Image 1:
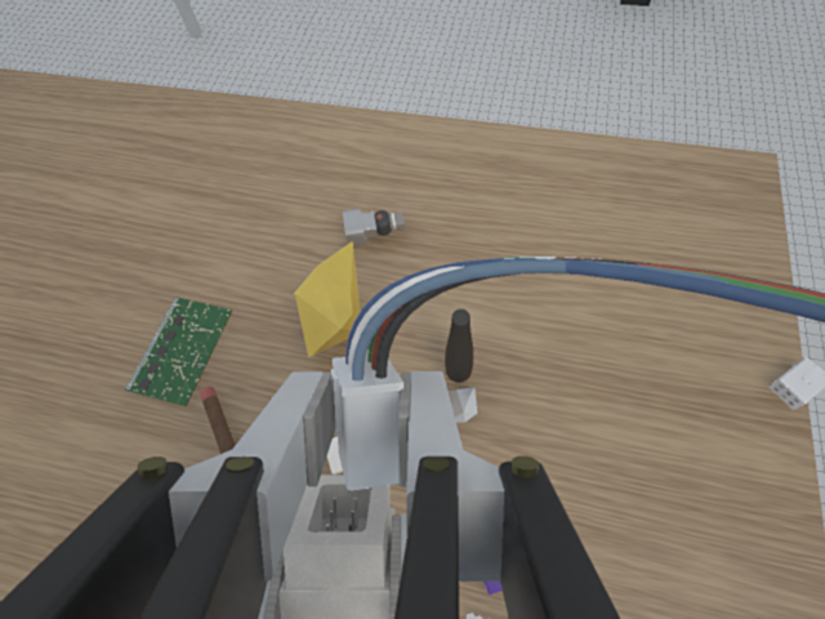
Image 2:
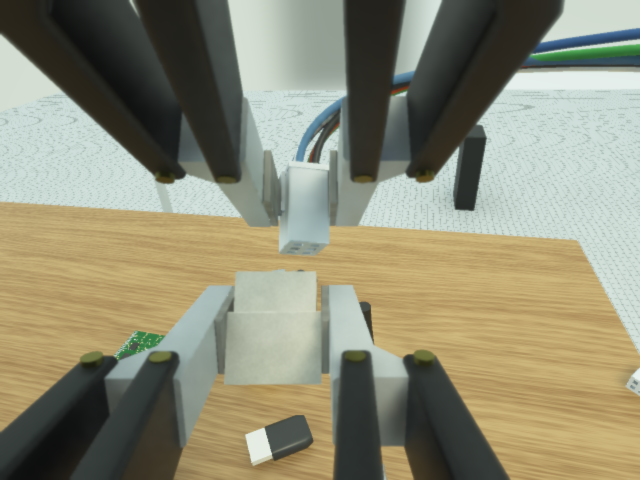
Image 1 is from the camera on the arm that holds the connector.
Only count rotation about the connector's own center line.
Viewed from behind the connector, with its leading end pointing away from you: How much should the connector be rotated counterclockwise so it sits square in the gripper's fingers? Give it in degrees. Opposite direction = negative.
-15
